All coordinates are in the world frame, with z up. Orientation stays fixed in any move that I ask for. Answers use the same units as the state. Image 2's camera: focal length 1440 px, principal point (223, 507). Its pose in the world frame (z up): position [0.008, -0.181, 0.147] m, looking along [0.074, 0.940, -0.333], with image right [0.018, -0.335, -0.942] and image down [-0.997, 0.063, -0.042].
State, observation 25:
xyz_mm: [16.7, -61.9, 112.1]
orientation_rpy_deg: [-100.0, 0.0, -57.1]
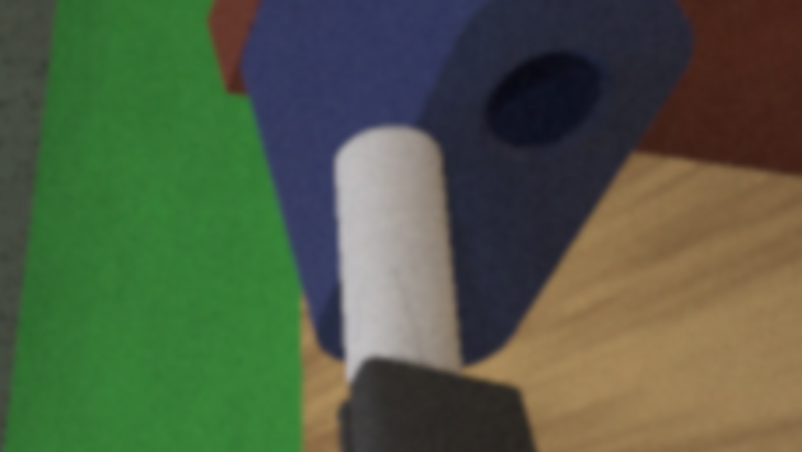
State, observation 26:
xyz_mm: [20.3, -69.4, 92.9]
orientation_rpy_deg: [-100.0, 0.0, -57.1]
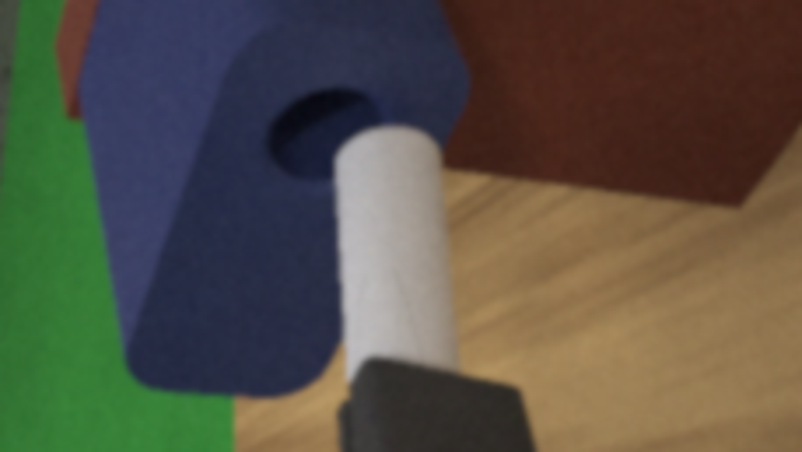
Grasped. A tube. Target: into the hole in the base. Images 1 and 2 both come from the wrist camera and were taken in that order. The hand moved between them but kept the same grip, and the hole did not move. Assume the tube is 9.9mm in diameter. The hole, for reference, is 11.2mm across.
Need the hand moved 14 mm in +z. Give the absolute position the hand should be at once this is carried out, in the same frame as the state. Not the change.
[20.3, -69.4, 106.9]
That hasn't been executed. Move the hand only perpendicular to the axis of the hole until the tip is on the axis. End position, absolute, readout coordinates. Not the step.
[20.1, -69.0, 98.4]
